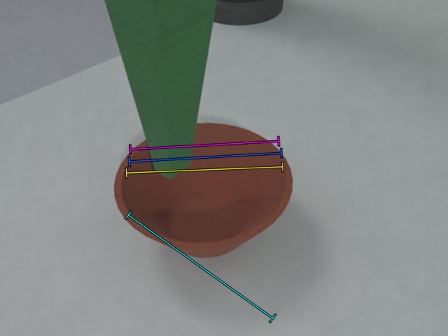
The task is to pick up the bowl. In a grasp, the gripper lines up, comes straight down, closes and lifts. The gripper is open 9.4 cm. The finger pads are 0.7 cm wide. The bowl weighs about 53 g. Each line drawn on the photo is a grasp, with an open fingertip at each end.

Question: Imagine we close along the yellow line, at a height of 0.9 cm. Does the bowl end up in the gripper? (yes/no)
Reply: no
